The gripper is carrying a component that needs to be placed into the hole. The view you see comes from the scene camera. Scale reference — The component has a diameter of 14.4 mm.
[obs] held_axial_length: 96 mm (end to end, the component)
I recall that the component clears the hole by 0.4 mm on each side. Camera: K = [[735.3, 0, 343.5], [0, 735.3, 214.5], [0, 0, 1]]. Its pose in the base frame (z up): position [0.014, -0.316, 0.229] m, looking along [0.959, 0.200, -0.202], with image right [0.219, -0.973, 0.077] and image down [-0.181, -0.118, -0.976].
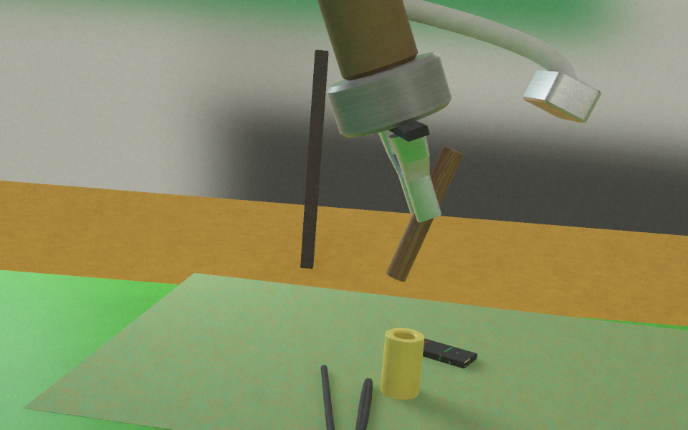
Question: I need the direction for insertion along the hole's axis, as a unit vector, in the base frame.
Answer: [0.00, 0.00, -1.00]
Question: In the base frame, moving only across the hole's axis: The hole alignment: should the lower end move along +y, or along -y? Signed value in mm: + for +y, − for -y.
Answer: -9.5
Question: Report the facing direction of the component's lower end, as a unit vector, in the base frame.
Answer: [-0.08, 0.31, -0.95]
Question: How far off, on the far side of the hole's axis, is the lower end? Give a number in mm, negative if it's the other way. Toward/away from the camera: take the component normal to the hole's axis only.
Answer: -7.7
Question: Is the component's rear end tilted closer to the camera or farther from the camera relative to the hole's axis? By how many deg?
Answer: Farther, 3°
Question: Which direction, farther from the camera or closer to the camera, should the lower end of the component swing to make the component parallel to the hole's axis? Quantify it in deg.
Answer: Farther, 3°
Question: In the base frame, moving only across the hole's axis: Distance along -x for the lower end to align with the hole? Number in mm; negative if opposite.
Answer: -8.8
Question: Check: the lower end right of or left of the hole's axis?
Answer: Left
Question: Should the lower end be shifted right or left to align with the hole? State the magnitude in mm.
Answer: Right, 10.4 mm
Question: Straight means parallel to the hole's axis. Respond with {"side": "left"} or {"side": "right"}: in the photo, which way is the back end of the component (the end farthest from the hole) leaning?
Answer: {"side": "right"}
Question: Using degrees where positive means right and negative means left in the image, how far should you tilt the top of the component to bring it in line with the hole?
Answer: -18°
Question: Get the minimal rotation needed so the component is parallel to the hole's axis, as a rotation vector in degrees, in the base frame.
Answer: [-18, -5, 0]
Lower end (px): (395, 276)
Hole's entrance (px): (405, 334)
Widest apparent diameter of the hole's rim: 21 px
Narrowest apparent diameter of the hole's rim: 7 px
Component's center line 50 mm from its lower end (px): (425, 211)
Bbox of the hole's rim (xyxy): [394, 330, 415, 338]
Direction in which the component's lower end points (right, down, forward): [-0.39, 0.90, 0.18]
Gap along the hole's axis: 44.1 mm
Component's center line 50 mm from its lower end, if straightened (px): (402, 206)
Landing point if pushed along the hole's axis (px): (389, 337)
